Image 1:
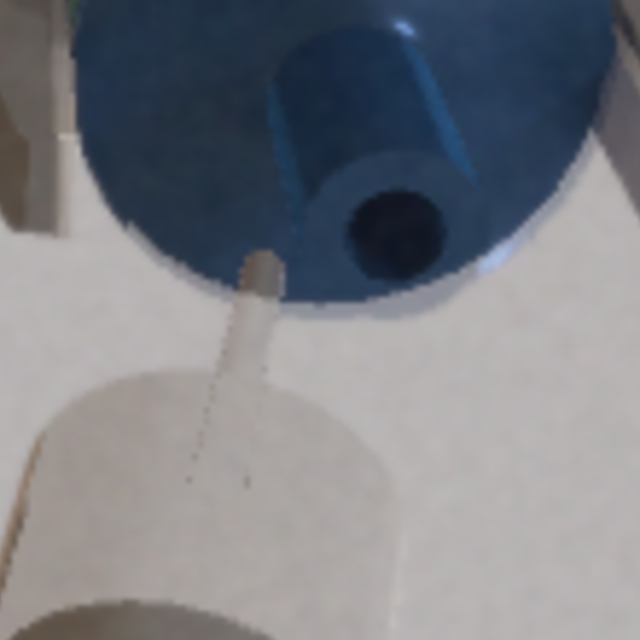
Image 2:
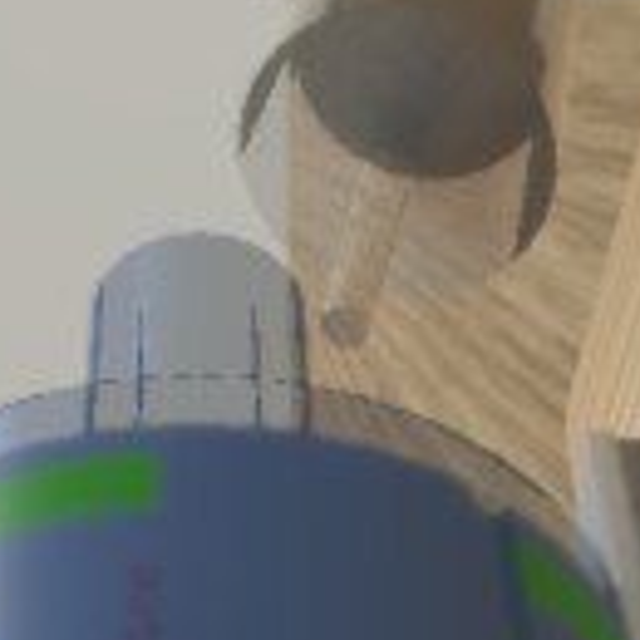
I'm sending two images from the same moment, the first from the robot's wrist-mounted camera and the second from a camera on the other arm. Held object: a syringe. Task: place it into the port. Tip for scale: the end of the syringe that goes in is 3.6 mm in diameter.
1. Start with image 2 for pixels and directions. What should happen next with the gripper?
Tilt the syringe's rear end 12° left and 13° towards the camera, pivoting on its tip. Move the syringe 8.8 mm left and 2.3 mm towards the camera. Then guide it straight in.
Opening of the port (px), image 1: [395, 236]
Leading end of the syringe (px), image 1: [264, 267]
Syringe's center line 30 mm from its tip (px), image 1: [196, 584]
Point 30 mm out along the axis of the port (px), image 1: [475, 472]
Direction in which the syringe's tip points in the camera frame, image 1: [0.20, -0.61, 0.77]
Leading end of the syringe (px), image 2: [344, 327]
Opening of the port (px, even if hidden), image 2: [198, 316]
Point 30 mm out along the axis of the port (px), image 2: [198, 30]
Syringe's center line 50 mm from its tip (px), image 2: [435, 20]
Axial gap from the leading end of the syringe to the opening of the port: 1.0 mm
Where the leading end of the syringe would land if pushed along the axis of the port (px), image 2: [345, 339]
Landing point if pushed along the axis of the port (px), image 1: [263, 260]
